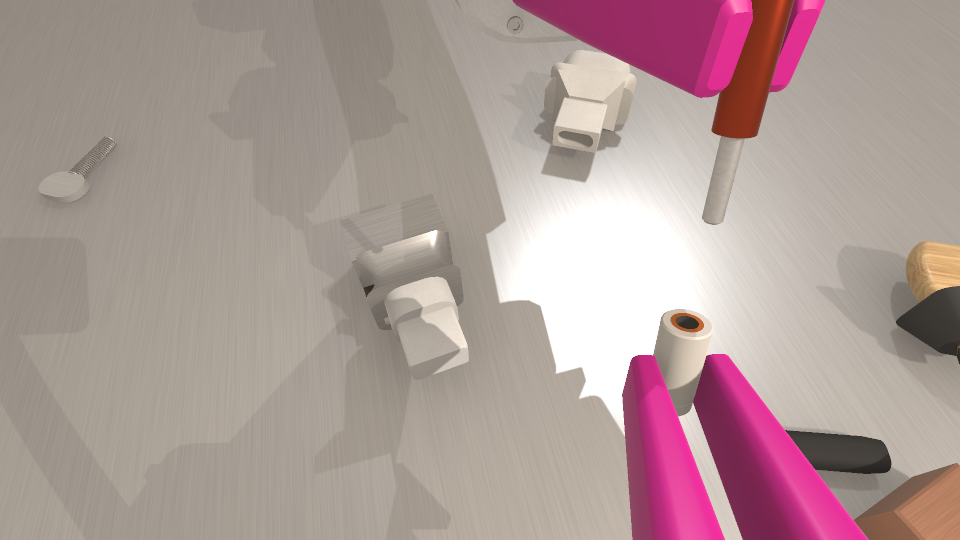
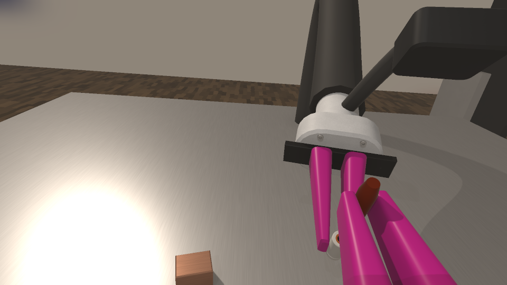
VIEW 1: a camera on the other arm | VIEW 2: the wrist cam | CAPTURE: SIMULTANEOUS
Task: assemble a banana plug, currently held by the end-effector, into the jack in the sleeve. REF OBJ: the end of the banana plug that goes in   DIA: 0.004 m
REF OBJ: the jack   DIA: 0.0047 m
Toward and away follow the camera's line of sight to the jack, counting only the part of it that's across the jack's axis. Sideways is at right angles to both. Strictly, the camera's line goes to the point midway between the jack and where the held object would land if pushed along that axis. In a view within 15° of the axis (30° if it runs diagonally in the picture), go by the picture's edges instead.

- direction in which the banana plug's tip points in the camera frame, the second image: [0.04, 0.65, 0.76]
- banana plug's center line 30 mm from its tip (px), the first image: (751, 61)
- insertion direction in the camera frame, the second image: [0.04, 0.65, 0.76]
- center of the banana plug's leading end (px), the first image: (711, 221)
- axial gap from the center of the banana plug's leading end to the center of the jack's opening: 20.9 mm
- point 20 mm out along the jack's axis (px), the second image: (349, 225)
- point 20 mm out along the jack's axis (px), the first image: (707, 239)
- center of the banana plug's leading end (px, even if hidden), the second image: (344, 233)
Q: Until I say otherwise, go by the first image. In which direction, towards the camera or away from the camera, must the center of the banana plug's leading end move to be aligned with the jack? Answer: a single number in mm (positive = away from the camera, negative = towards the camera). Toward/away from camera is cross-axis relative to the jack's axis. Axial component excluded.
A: -6.3
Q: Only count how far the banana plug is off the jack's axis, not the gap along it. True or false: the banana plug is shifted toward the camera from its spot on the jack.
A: False
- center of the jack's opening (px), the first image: (687, 322)
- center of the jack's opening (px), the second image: (341, 239)
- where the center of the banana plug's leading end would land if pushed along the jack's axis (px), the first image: (690, 306)
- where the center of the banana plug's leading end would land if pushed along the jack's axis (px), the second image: (336, 247)
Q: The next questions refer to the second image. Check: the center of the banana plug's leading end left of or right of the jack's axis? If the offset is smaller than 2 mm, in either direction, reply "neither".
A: neither
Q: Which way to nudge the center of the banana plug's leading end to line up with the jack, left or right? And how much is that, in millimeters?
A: right, 0.1 mm
